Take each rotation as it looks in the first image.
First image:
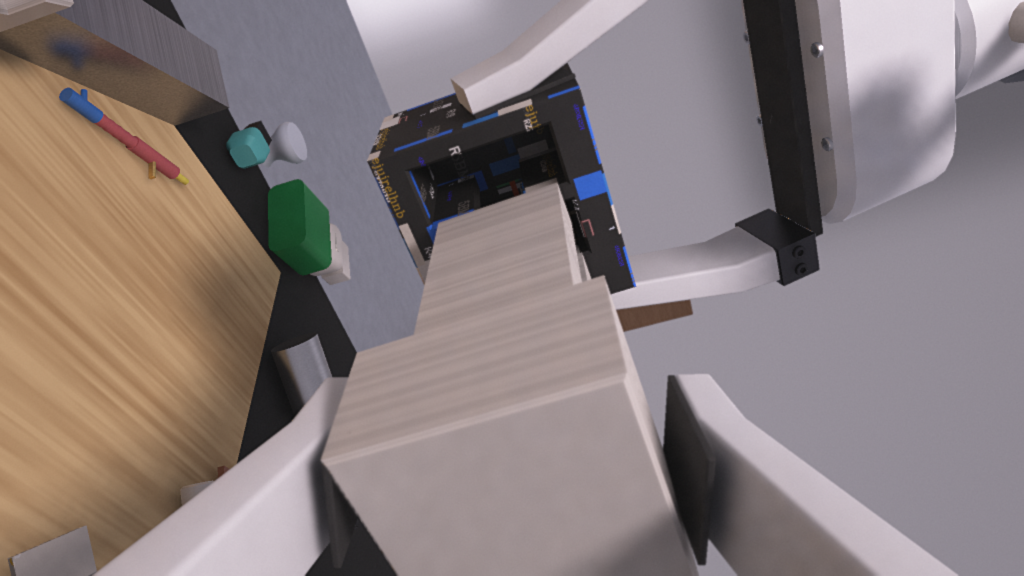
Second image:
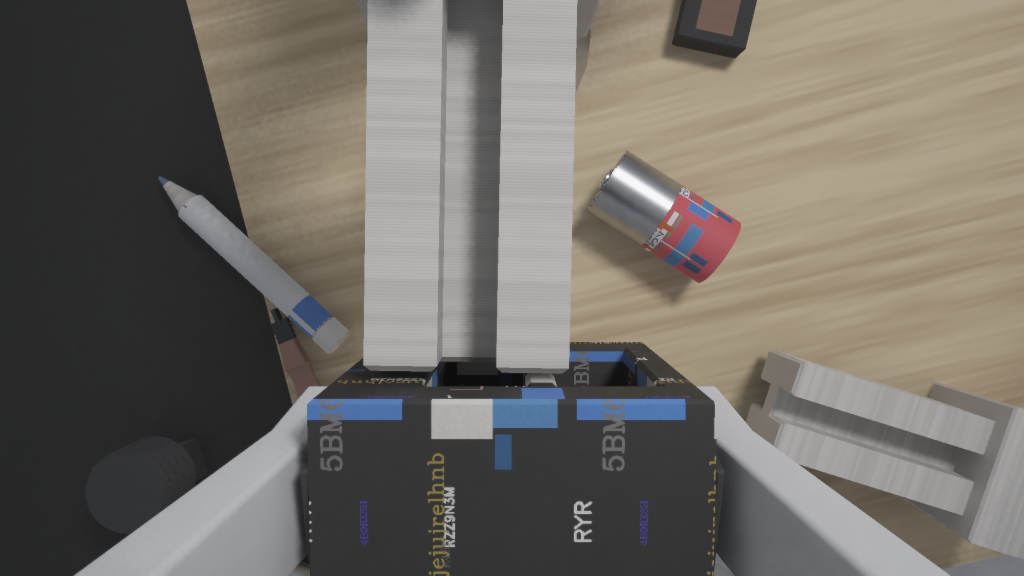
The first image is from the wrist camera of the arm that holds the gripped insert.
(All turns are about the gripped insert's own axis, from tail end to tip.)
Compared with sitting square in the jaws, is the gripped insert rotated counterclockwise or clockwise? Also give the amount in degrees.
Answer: 19° counterclockwise
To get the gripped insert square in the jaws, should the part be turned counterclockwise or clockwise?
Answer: clockwise
